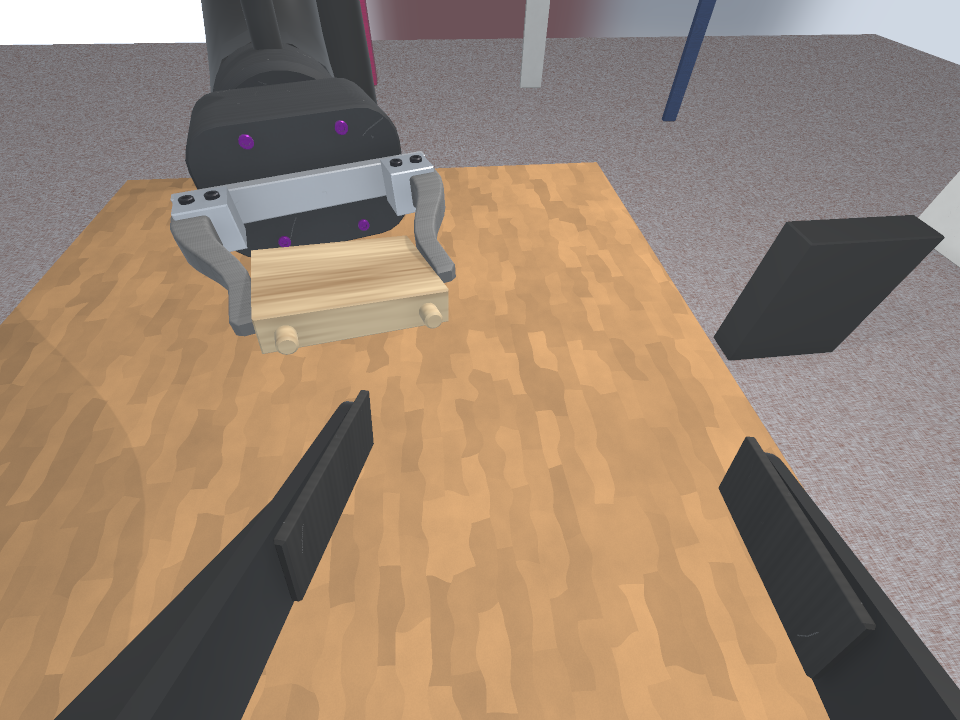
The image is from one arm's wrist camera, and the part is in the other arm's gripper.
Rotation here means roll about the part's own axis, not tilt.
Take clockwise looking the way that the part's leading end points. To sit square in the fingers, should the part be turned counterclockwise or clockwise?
Clockwise

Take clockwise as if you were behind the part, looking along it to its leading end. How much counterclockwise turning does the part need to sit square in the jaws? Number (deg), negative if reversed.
-7
